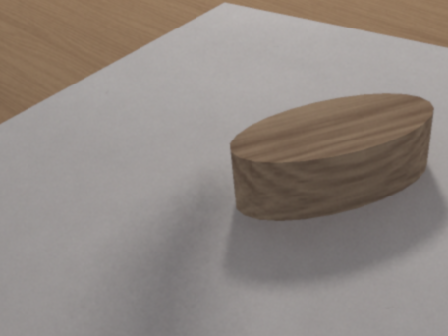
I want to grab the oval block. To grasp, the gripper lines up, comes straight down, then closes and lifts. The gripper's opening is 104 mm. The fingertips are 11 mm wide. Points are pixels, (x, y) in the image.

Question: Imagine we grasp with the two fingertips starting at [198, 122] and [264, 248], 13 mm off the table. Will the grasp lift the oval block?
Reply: No.
